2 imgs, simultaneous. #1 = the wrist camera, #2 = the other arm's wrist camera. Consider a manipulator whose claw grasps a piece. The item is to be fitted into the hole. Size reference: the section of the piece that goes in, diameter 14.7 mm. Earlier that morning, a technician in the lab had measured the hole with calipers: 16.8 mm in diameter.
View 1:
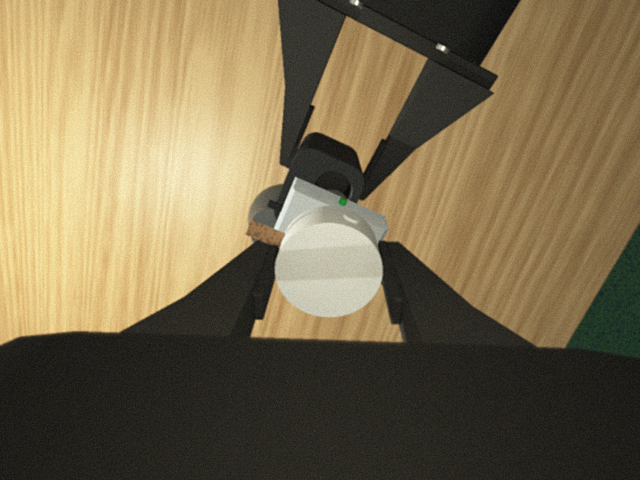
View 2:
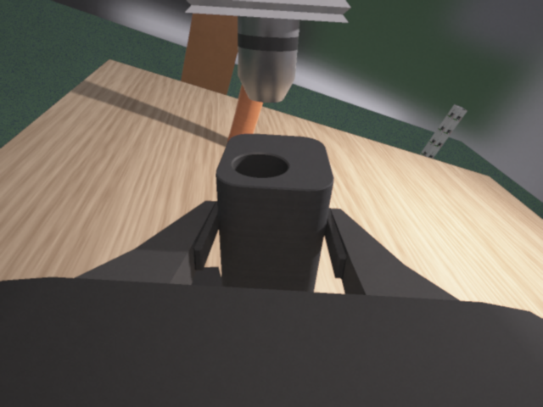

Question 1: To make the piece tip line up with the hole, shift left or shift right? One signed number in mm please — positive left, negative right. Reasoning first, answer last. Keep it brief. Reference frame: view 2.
Tip at (265, 98), hole at (260, 164)
Gap along the axis ≈ 19.7 mm
Pushed straight in, it lands at (263, 164)
Its miss has a component of 2.9 px right
Scale that way ≈ 3.3 px/mm
Offset = 2.9 / 3.3 = 0.9 mm
Answer: 0.9
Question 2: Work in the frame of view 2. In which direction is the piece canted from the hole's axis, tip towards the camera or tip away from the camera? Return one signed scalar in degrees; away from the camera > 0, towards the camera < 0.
0
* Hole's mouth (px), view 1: (332, 190)
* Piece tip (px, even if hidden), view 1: (330, 203)
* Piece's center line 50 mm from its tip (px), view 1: (328, 260)
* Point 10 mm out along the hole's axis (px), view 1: (332, 196)
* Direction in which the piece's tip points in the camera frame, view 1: [0.02, -0.42, 0.91]
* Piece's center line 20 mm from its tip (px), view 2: (269, 10)
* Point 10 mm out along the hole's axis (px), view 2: (261, 132)
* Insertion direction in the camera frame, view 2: [-0.05, 0.83, 0.55]
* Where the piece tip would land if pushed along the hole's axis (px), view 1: (331, 189)
